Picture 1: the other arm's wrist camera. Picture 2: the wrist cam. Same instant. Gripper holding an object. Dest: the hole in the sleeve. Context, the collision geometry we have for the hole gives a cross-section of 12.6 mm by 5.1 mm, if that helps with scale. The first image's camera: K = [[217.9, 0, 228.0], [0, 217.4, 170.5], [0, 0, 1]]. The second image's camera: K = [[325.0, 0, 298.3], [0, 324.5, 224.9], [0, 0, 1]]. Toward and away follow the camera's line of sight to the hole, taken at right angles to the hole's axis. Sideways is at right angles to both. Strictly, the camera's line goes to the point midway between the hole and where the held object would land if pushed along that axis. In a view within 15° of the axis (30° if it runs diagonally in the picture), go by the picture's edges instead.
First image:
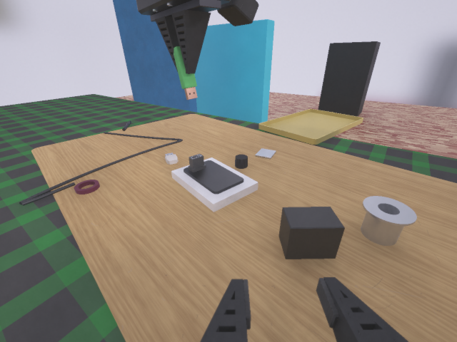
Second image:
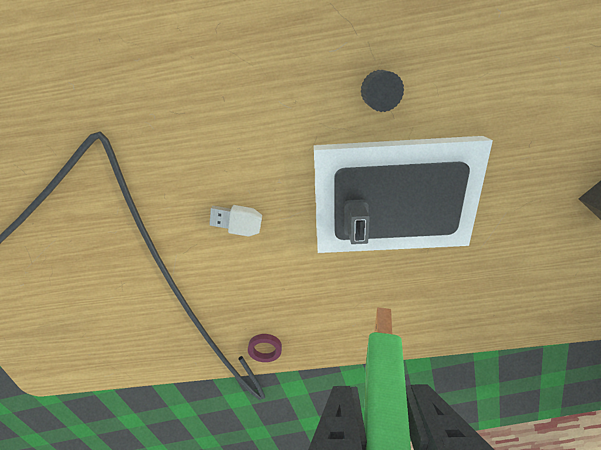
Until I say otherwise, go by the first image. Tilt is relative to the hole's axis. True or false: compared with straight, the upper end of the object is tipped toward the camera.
False
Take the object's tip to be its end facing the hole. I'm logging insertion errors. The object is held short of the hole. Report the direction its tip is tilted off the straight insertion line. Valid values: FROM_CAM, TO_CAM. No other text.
TO_CAM
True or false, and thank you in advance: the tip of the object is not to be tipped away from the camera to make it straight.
False
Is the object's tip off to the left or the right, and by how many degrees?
The right, 8°
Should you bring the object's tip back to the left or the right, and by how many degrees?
The left, 8°
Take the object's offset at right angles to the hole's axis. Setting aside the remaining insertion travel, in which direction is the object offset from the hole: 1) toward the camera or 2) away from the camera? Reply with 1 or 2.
2
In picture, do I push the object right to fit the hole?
No
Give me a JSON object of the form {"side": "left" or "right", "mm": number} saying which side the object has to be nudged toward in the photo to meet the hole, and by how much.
{"side": "left", "mm": 1}
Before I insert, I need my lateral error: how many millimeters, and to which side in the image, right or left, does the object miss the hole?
1 mm, right
